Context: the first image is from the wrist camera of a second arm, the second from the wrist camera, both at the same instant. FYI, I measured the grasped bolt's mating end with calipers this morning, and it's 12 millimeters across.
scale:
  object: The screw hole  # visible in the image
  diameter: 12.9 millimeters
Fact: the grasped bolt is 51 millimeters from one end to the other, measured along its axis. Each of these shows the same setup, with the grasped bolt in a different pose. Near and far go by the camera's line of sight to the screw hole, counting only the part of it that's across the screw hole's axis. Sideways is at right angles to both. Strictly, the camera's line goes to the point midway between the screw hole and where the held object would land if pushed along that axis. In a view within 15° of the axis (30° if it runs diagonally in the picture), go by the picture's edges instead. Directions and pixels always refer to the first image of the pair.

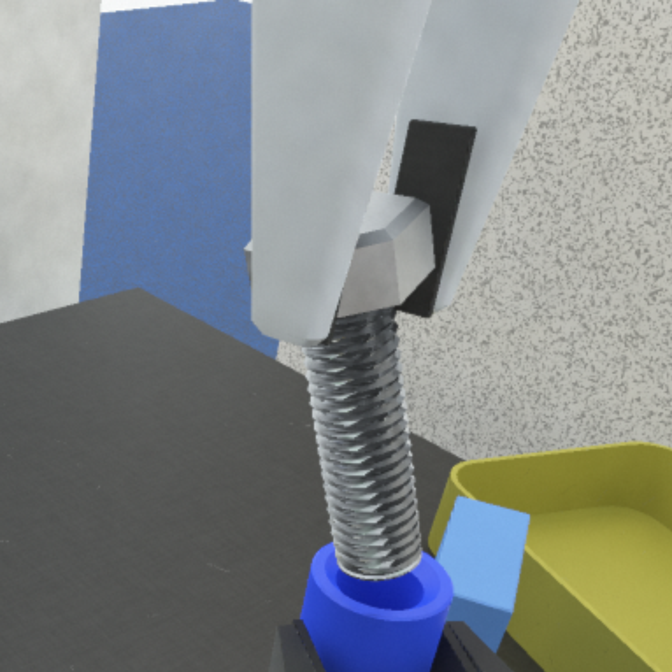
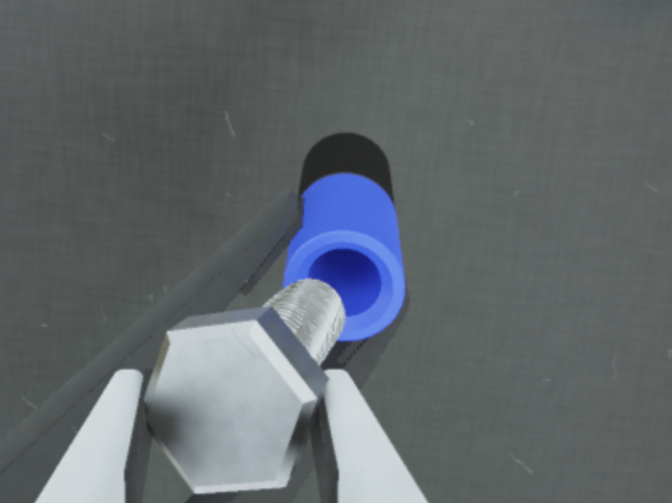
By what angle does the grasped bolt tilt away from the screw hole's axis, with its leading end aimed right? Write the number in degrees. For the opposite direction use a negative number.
16.6

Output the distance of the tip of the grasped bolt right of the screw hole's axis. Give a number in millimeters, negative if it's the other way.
-0.9

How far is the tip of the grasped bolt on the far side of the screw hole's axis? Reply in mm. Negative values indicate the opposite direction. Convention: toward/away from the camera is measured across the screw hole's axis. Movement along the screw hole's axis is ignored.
-5.5

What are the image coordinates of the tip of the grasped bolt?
(378, 558)

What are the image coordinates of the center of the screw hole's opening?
(381, 574)

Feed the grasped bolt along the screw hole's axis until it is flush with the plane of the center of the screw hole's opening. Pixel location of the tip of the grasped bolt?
(369, 594)

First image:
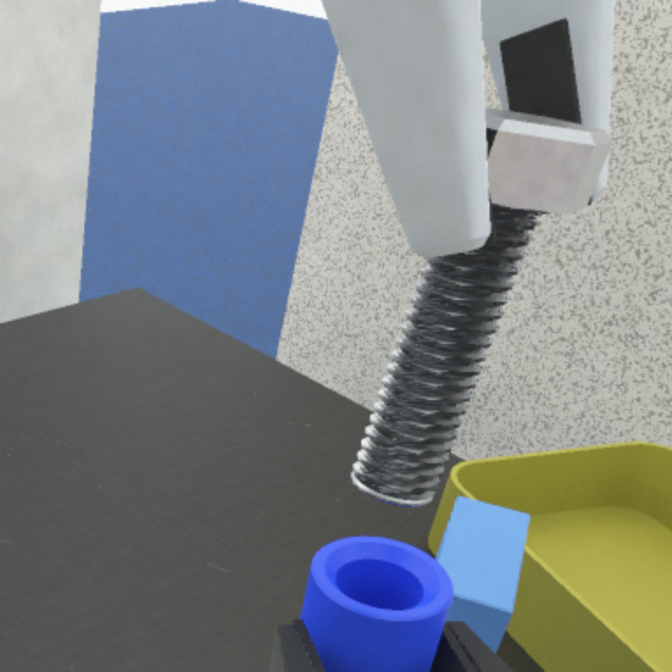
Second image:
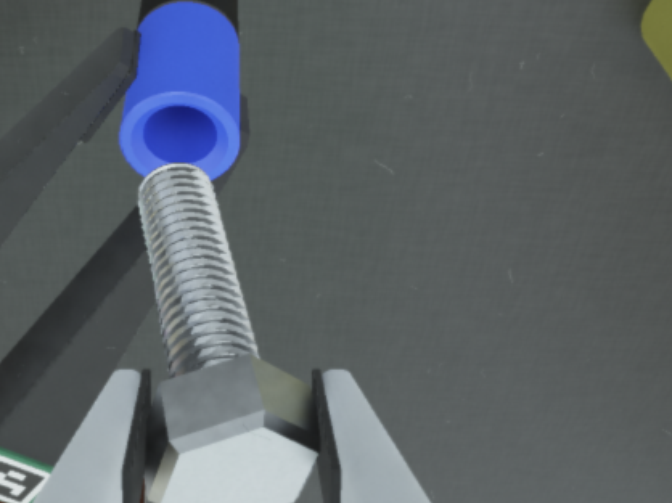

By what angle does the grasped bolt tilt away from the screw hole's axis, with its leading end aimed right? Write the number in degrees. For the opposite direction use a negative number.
-5.3

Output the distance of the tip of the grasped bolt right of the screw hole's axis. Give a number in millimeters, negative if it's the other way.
-1.8

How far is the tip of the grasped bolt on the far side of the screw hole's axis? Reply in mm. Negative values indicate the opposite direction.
0.9

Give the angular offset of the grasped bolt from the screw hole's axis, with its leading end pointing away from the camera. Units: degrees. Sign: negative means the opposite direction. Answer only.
-9.8

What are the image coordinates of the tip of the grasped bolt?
(390, 488)

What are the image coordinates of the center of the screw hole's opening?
(381, 574)

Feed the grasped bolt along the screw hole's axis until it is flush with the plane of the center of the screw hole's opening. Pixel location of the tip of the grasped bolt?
(370, 568)
